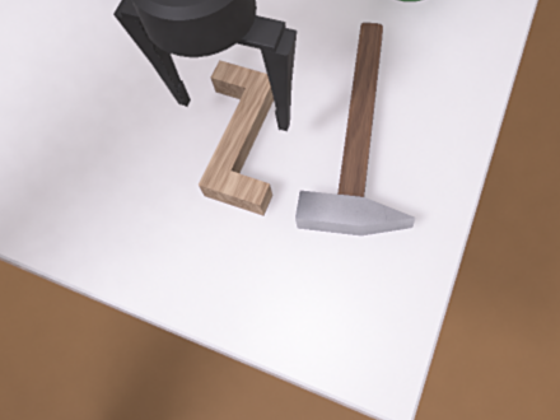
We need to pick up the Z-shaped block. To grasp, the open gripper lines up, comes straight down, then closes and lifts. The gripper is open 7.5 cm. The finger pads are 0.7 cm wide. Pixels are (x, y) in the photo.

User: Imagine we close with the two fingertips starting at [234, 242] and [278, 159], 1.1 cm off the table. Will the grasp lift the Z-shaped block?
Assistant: Yes
